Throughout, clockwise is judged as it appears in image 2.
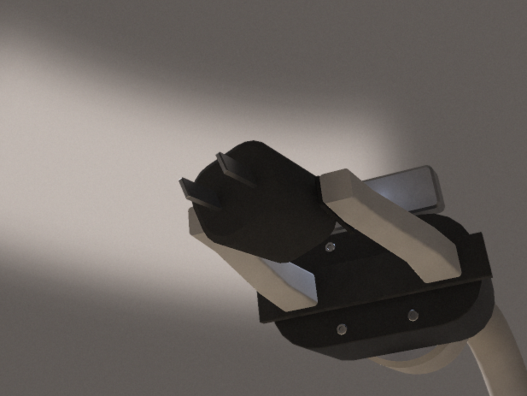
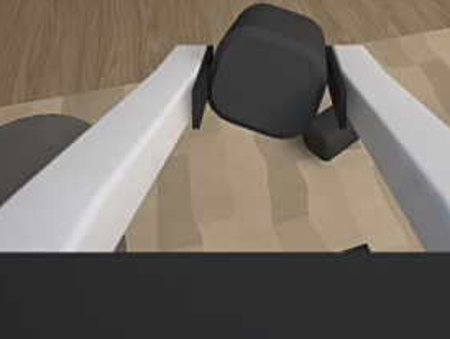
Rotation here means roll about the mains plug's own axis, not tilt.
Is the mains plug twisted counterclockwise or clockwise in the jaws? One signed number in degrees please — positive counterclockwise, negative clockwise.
-18.5
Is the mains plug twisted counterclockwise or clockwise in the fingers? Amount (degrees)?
clockwise, 18.5°
